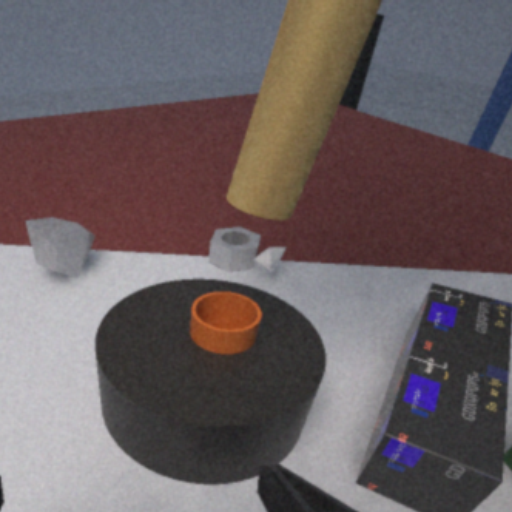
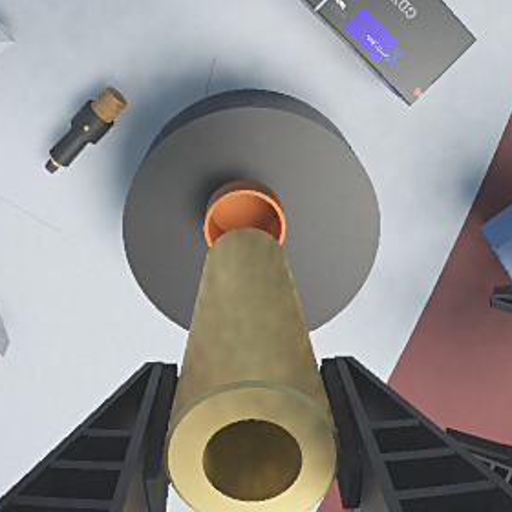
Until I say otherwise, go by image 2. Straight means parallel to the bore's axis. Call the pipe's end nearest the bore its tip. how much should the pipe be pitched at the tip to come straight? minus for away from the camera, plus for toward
+11°
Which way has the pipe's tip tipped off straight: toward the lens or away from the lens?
Away from the lens, by 11°.
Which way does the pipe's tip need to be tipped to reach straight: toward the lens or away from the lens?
Toward the lens, by 11°.
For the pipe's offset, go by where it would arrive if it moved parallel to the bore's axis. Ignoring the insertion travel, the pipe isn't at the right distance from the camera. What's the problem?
It's too close to the camera.
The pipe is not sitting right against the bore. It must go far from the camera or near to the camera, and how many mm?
Far from the camera, by 6 mm.
